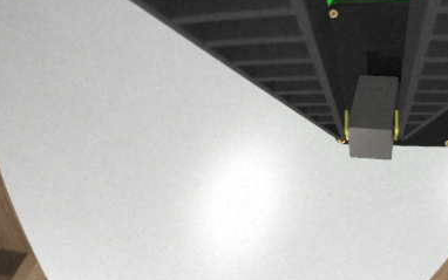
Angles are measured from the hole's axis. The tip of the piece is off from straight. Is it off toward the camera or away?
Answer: toward

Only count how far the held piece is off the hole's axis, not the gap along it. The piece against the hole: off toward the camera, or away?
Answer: toward the camera

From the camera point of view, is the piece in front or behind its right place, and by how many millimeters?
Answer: In front, 6.0 mm

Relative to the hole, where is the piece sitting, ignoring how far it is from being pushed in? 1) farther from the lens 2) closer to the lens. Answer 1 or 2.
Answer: 2

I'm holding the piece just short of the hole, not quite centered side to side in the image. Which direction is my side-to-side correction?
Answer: Rightward.

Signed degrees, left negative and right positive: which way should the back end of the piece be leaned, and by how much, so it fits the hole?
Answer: +3°
